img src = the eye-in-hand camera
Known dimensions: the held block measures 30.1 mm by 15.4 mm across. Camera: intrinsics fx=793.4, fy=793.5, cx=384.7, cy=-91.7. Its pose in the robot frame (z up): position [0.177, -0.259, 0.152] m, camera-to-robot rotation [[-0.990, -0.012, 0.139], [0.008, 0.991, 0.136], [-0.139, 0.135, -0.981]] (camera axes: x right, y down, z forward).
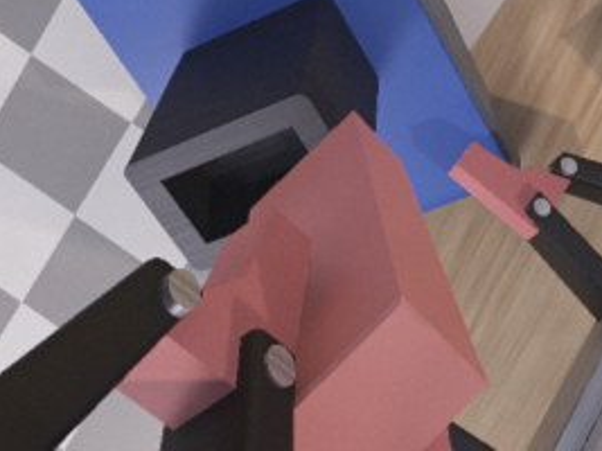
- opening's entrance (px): (247, 187)
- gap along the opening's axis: 12.3 mm
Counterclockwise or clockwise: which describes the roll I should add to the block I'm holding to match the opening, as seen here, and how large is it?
Clockwise, 16°.
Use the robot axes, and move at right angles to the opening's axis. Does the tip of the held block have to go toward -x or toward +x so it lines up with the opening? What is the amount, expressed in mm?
+x, 20.5 mm
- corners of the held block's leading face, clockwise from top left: (254, 208), (353, 113), (397, 159), (300, 254)
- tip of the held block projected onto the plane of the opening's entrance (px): (331, 147)
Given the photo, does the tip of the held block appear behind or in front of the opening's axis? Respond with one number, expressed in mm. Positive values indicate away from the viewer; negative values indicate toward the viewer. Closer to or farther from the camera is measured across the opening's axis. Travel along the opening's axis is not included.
-15.9
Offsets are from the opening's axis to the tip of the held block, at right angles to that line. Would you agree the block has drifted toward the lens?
Yes
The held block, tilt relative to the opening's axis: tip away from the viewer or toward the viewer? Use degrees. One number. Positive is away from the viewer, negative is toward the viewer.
21
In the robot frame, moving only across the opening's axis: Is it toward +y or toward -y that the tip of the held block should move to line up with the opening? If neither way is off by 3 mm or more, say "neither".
+y
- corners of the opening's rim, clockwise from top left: (159, 180), (292, 126), (335, 194), (206, 244)
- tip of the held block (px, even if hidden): (326, 183)
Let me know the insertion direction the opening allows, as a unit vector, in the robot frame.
[0.11, -0.23, -0.97]
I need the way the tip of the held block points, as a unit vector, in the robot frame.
[0.25, 0.12, -0.96]
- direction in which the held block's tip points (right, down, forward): [-0.11, -0.02, 0.99]
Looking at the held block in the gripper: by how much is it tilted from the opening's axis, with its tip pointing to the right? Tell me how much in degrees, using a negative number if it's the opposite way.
-3
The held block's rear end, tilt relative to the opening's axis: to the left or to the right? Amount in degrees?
right, 3°
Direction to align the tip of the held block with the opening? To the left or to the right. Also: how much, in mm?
left, 17.2 mm
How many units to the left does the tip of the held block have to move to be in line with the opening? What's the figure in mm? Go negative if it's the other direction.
17.2
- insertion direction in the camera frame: [0.03, -0.36, 0.93]
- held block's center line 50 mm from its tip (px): (338, 301)
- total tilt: 21°
